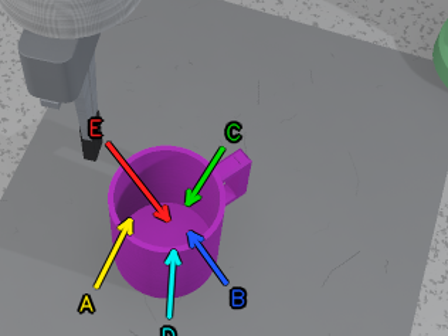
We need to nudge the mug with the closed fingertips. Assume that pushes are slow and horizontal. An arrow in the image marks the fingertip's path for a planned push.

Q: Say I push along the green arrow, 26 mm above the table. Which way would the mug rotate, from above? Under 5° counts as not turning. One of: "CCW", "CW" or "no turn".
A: no turn
